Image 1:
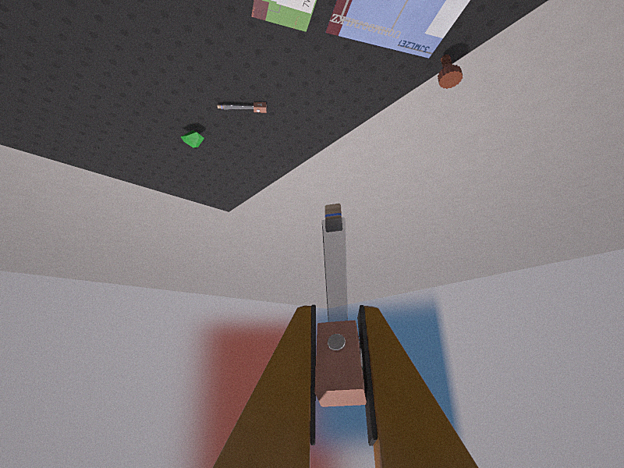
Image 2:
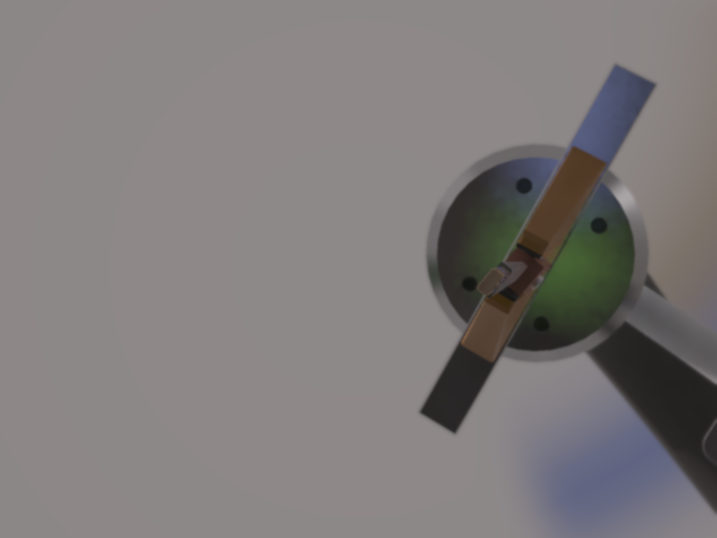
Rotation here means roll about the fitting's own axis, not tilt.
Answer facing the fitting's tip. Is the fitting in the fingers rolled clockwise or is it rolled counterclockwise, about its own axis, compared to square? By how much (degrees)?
clockwise, 10°

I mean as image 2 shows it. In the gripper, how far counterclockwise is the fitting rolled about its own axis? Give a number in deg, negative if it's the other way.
-10

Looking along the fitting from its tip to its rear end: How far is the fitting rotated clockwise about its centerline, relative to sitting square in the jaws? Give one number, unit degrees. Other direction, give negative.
10

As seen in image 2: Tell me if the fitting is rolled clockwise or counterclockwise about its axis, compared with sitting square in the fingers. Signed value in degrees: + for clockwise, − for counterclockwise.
10

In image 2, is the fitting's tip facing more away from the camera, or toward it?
toward
